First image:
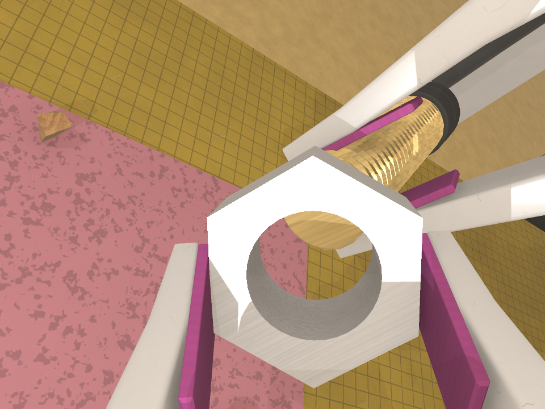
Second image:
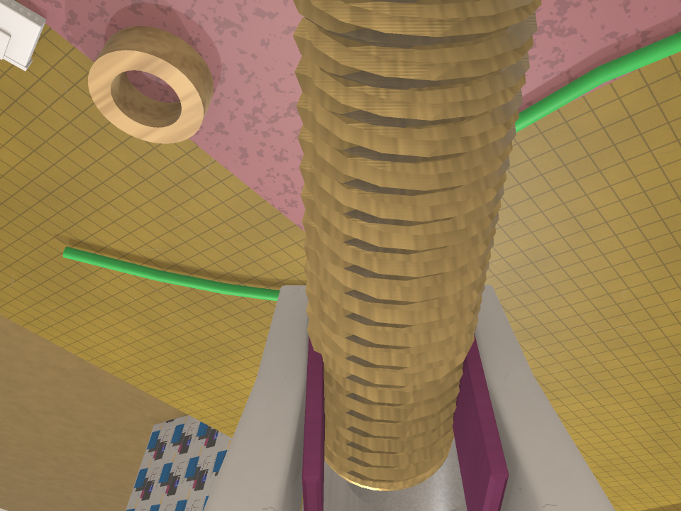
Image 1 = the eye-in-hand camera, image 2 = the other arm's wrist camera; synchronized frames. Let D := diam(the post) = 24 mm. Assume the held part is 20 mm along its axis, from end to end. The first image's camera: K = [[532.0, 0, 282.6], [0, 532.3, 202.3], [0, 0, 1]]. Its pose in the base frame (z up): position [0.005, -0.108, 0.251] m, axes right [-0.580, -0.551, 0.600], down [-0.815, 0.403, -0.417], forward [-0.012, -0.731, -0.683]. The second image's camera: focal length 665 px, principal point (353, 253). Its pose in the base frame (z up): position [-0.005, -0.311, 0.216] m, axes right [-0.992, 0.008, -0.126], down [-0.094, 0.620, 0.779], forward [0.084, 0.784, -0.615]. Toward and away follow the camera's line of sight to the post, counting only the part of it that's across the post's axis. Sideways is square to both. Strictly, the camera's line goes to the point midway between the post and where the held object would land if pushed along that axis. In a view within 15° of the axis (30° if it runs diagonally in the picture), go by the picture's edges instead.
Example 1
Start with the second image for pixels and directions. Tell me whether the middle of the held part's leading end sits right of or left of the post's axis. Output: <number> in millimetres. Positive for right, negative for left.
6

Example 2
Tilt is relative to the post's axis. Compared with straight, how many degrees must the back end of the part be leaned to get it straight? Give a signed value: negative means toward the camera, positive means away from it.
+23°

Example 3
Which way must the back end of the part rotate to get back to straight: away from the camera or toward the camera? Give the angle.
Away from the camera, 23°

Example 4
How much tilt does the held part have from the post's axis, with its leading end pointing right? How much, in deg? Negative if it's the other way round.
-6

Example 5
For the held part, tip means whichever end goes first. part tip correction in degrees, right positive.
6
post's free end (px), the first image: (321, 206)
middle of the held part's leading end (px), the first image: (315, 246)
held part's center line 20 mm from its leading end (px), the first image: (313, 276)
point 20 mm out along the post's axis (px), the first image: (284, 237)
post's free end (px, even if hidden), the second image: (383, 429)
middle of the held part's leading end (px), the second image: (413, 468)
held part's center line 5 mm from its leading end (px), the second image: (414, 491)
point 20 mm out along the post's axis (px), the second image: (378, 490)
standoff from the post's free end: 12 mm
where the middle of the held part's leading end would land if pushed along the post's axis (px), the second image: (419, 430)
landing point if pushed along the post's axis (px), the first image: (334, 227)

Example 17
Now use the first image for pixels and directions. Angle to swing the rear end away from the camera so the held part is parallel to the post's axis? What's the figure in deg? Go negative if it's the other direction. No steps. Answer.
22
